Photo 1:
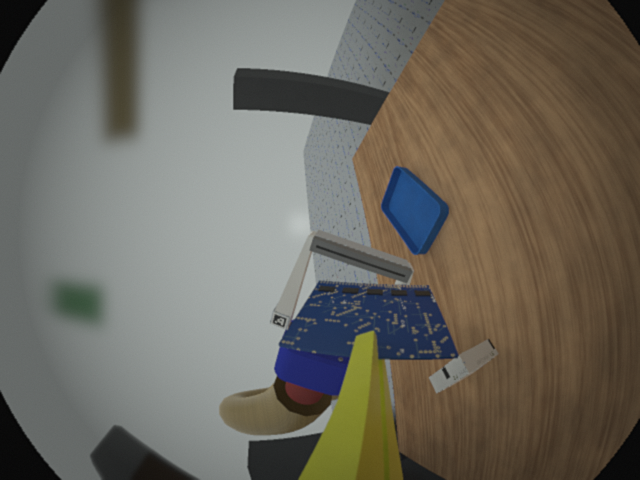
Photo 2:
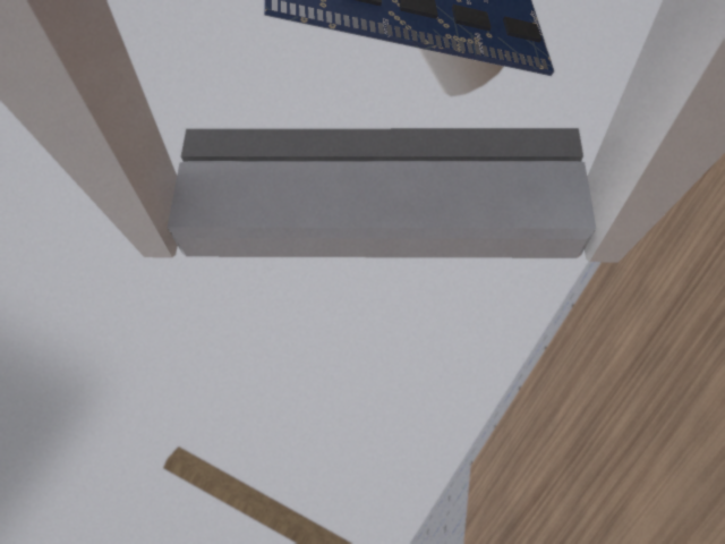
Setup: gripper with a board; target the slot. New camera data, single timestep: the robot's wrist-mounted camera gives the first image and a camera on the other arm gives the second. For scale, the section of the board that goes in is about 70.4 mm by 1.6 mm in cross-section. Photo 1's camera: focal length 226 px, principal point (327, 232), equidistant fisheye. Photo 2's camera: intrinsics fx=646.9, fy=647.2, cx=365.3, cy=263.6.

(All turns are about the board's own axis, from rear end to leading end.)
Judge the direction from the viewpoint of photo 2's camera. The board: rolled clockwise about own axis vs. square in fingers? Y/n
No
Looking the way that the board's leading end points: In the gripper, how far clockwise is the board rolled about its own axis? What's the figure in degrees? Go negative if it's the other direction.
25
